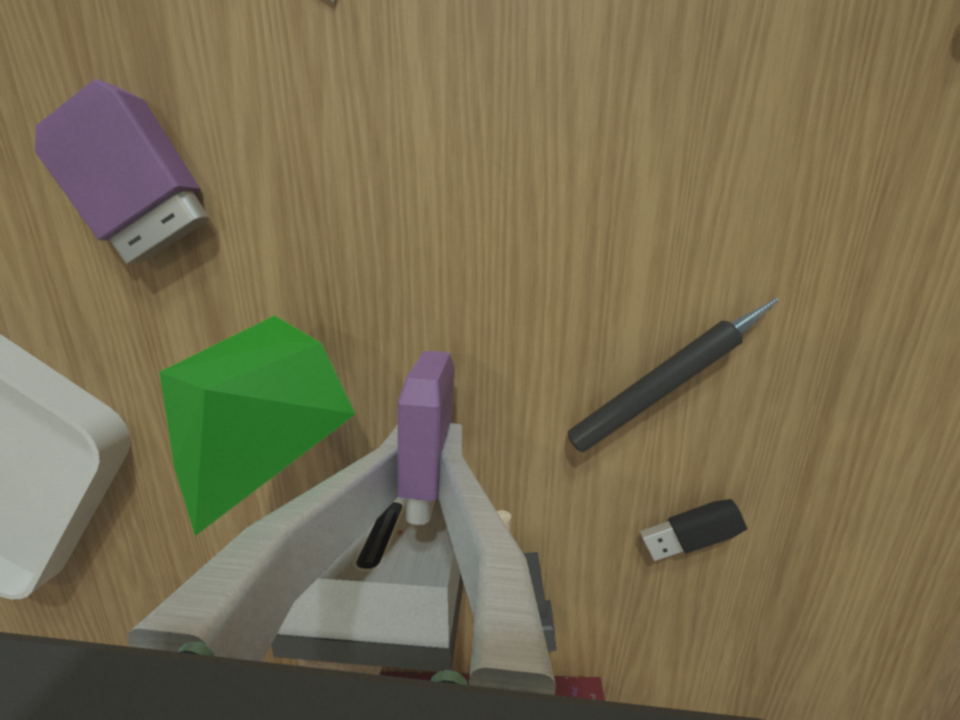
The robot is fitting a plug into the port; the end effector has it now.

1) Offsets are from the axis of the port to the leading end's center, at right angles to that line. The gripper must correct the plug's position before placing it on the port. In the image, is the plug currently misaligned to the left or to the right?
To the right
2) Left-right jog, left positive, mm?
16.0 mm
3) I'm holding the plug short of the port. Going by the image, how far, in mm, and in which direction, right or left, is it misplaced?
16.0 mm, right
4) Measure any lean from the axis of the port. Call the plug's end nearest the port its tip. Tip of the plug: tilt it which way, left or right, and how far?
3° to the right
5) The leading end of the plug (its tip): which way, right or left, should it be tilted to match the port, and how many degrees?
Right, 3°
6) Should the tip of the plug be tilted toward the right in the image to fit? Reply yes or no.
yes
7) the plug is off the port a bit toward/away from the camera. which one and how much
toward, 3.5 mm
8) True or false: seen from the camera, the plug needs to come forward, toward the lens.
False
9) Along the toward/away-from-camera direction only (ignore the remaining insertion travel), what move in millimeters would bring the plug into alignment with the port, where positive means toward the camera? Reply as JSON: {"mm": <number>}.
{"mm": -3.5}
